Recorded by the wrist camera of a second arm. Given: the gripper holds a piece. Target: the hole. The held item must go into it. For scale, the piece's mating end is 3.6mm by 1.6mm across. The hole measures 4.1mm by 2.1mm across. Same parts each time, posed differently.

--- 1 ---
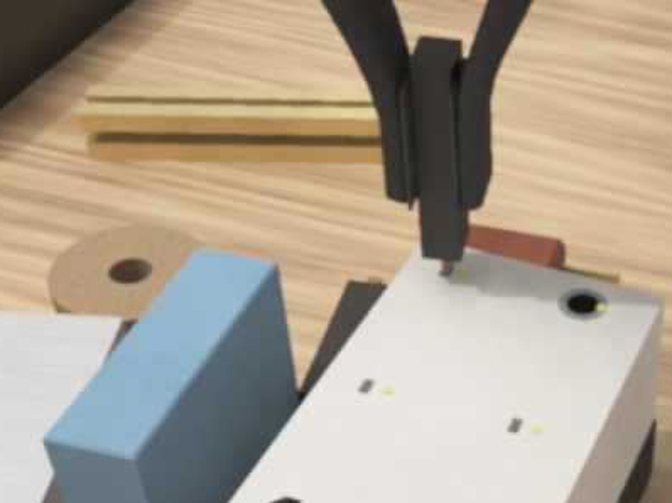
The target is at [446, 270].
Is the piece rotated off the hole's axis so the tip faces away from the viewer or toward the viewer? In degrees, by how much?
0.0°

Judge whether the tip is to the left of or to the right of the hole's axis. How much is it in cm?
0.0 cm

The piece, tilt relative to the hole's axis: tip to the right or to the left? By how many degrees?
0.0°

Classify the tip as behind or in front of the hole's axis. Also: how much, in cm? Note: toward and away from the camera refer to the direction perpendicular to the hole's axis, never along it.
0.0 cm

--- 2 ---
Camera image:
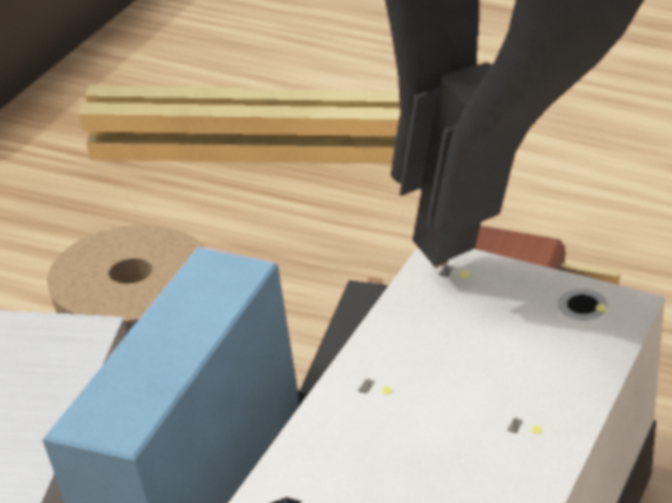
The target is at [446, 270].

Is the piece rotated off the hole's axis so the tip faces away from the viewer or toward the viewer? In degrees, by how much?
Away, 12.5°

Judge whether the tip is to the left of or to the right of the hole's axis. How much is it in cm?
Left, 0.1 cm

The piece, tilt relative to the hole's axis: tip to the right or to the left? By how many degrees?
Left, 9.8°

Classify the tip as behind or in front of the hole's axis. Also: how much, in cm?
0.0 cm

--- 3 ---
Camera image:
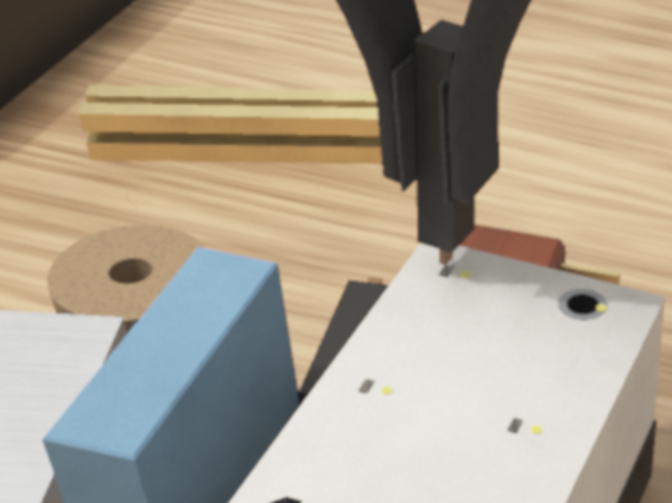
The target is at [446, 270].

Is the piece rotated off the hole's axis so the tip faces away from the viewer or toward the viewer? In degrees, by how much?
Toward, 2.5°

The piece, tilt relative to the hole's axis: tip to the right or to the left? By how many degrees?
Left, 2.6°

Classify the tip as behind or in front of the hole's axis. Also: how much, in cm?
Behind, 0.1 cm

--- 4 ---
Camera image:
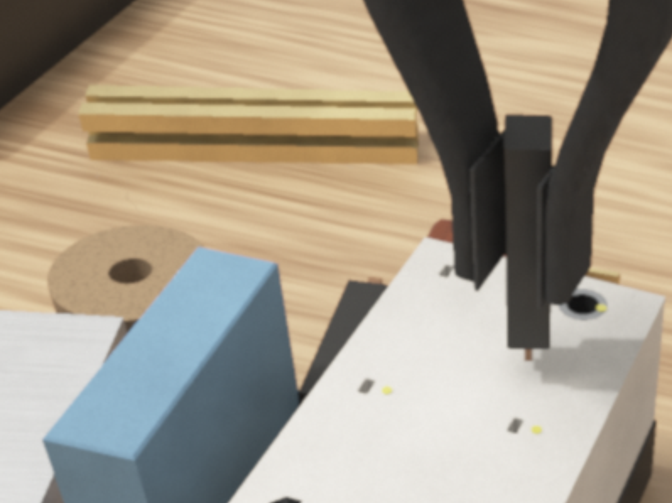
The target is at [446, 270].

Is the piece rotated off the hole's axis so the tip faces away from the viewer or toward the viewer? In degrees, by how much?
0.0°

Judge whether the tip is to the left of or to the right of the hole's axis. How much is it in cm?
Right, 1.5 cm

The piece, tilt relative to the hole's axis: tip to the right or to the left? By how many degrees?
0.0°

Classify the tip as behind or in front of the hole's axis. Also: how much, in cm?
In front, 2.9 cm

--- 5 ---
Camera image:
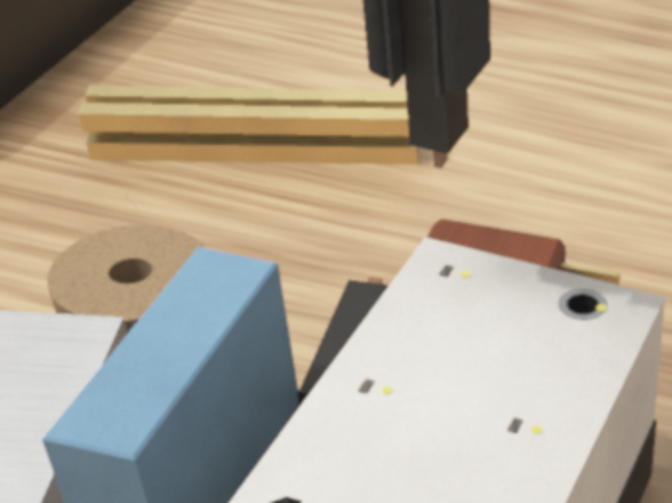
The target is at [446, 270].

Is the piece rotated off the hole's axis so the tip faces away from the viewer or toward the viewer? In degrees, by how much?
0.0°

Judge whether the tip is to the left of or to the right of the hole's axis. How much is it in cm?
0.0 cm

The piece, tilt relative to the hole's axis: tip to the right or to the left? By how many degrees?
0.0°

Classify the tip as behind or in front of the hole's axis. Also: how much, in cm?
0.0 cm

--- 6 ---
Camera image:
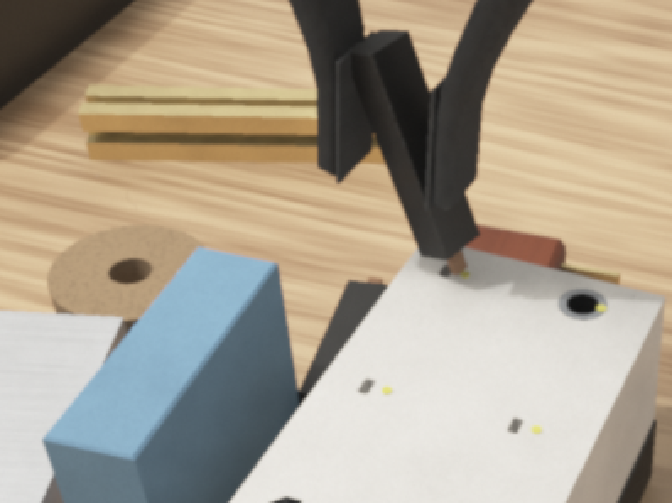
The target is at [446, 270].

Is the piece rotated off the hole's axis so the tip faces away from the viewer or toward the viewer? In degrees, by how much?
Toward, 10.3°

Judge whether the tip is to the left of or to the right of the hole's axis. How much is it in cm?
Right, 0.3 cm

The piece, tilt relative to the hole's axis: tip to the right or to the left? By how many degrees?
Right, 15.7°

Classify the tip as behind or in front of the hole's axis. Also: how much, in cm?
In front, 0.1 cm

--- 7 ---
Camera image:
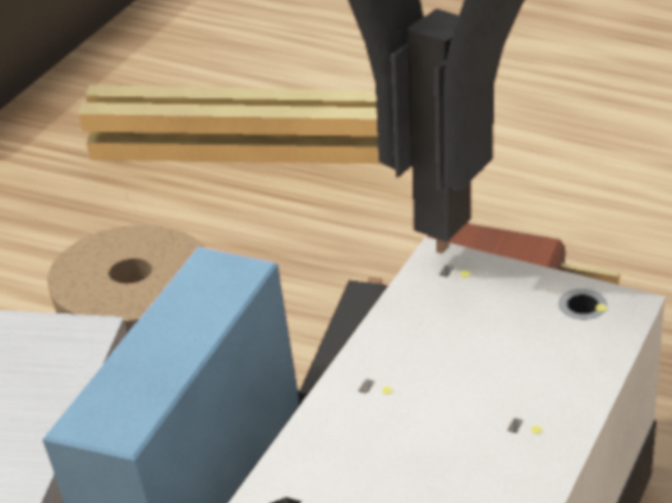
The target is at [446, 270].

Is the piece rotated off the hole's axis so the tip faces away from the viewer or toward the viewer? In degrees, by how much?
Toward, 2.2°

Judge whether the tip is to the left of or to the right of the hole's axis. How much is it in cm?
Left, 0.1 cm

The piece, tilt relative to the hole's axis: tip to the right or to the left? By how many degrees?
Left, 2.1°

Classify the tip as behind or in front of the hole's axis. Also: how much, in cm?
Behind, 0.3 cm
